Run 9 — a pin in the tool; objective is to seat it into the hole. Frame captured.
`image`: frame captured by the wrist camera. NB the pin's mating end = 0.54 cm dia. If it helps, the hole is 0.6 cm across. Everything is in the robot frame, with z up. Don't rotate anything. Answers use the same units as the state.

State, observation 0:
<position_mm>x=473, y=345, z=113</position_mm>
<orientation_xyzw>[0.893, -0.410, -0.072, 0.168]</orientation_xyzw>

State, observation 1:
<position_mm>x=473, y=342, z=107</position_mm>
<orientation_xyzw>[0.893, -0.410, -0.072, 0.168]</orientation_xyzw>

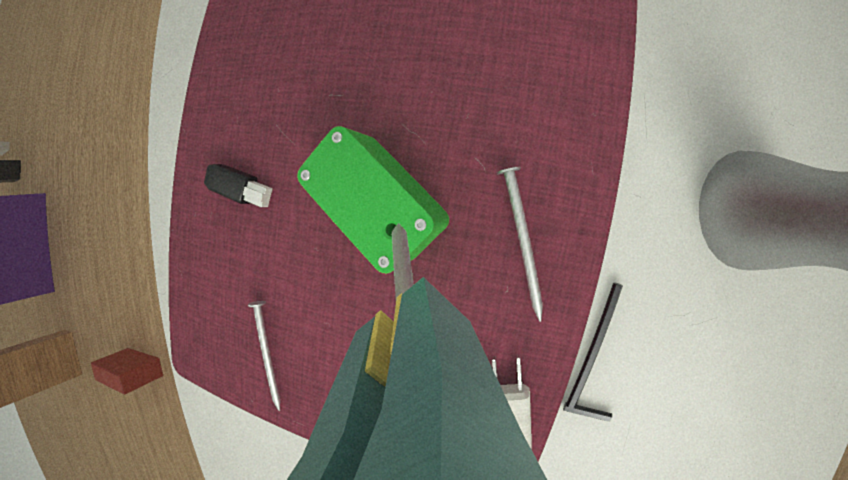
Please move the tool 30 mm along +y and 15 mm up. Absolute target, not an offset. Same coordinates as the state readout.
x=473, y=372, z=122
